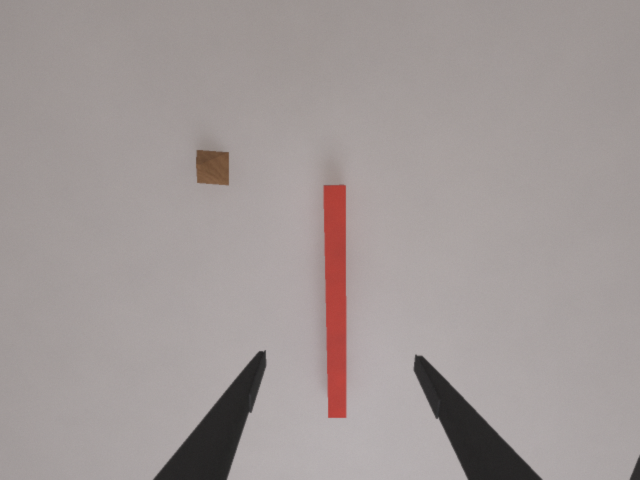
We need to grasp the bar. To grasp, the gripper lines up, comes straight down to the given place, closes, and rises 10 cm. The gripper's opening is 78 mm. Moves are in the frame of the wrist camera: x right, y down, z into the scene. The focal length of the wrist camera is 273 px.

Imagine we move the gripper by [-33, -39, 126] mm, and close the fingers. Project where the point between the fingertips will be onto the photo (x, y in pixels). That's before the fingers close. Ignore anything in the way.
[297, 264]

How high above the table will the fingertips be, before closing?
11 mm

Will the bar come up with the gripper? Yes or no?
No

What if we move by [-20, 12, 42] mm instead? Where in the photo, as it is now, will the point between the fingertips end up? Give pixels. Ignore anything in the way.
[306, 350]

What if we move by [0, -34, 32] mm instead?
[336, 285]
